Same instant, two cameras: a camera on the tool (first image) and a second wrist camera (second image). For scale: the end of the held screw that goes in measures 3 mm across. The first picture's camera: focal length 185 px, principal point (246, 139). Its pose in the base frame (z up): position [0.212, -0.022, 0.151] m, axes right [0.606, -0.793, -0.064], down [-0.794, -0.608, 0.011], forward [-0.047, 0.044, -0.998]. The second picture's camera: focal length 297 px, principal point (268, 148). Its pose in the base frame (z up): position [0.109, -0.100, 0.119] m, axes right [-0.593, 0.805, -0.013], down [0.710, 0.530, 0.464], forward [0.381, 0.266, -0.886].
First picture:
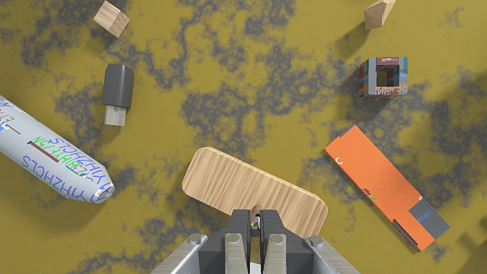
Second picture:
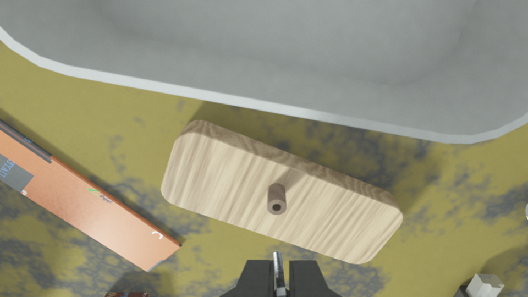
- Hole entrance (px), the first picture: (257, 216)
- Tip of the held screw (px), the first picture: (257, 219)
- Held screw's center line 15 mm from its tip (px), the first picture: (255, 230)
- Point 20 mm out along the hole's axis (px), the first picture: (257, 231)
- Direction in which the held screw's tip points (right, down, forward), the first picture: [0.13, 0.04, 0.99]
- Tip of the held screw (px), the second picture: (277, 253)
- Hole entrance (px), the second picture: (276, 207)
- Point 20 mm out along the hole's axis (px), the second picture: (277, 244)
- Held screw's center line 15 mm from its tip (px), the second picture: (281, 292)
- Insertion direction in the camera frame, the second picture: [0.01, -0.46, 0.89]
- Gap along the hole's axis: 18.1 mm
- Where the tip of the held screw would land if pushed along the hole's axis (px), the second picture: (276, 219)
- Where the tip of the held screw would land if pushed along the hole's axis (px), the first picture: (257, 207)
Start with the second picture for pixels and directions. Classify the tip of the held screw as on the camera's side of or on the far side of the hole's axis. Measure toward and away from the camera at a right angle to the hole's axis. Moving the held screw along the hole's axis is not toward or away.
Far side
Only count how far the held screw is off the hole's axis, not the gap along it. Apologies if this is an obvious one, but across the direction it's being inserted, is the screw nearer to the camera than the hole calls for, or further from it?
further
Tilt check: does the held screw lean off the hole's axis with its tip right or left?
Left
